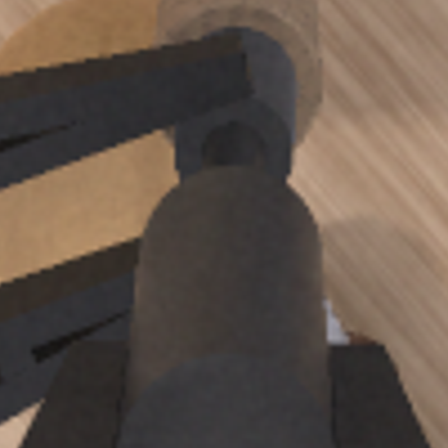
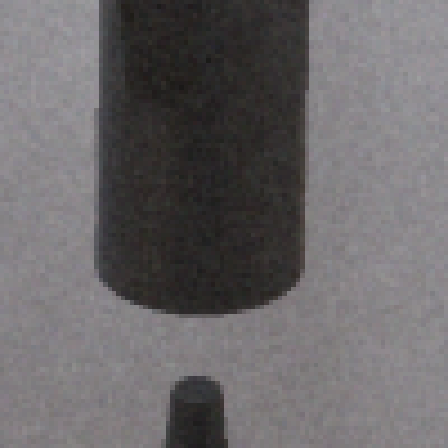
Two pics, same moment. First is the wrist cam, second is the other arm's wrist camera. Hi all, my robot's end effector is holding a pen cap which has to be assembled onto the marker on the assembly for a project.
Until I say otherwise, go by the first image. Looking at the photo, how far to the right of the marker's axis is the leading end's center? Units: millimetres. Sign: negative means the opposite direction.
0.0
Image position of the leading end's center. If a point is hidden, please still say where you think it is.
[231, 255]
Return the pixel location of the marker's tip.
[232, 206]
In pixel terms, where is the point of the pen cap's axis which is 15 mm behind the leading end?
[228, 343]
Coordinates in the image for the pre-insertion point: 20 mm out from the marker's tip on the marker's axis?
[229, 314]
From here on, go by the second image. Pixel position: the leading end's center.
[199, 265]
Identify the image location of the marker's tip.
[196, 389]
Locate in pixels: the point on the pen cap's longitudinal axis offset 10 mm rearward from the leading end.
[202, 138]
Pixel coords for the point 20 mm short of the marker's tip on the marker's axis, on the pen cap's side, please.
[202, 134]
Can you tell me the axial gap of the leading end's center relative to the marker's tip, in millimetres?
9.7
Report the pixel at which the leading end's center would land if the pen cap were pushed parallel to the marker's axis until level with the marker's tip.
[196, 389]
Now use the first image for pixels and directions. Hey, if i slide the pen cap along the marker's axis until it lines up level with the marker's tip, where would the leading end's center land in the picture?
[232, 206]
